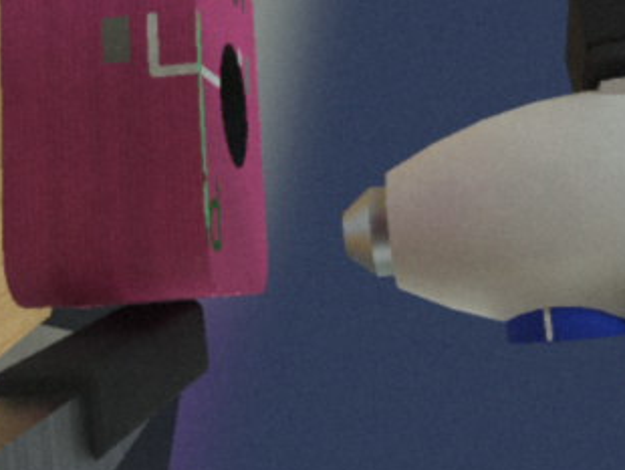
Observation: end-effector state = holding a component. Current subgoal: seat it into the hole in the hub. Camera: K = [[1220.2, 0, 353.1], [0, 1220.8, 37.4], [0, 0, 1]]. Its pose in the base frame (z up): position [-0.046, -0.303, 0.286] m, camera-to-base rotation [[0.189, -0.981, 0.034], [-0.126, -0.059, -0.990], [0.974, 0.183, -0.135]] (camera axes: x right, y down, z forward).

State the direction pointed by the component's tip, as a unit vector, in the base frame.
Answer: [-0.30, 0.03, -0.96]
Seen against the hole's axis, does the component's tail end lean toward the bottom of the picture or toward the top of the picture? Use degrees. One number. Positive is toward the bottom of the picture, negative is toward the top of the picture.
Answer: -1
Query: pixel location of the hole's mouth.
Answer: (234, 105)
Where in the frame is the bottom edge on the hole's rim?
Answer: (239, 168)
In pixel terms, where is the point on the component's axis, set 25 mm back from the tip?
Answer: (575, 211)
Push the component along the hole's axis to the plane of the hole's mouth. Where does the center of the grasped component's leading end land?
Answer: (299, 238)
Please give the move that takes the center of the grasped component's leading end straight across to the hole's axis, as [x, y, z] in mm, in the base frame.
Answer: [14.1, 29.1, -3.5]
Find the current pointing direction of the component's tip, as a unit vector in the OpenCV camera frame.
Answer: [-0.99, 0.11, 0.09]
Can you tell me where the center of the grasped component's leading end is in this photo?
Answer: (346, 234)
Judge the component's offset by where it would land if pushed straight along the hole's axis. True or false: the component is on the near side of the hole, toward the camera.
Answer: False
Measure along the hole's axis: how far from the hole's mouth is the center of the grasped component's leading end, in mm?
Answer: 5 mm
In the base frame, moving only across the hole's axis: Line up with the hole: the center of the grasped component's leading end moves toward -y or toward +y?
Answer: +y
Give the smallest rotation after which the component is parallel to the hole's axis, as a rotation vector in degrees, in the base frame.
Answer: [0, -1, 0]
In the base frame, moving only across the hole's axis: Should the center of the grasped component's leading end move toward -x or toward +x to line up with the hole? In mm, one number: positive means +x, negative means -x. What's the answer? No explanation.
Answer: +14
